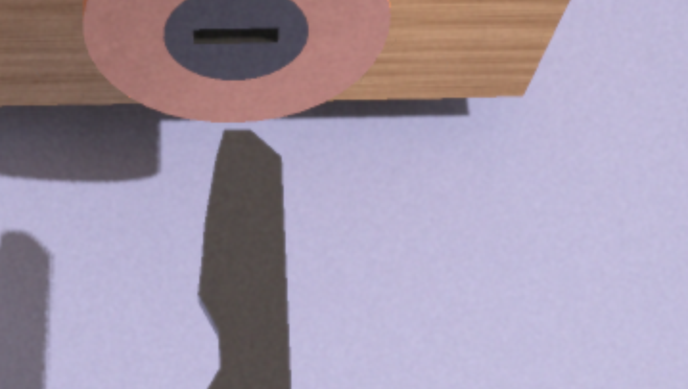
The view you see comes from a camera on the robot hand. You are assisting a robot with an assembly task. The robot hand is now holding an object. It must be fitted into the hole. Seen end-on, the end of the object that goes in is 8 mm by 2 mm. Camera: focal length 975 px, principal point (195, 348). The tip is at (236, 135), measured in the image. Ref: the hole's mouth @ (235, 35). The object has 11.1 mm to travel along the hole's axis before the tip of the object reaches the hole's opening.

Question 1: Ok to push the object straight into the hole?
Yes. It's lined up and straight, so slide it straight in.
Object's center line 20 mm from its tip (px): (241, 337)
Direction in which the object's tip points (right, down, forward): [0.00, -0.93, 0.36]
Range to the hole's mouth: 9.8 cm
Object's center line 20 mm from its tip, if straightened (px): (241, 337)
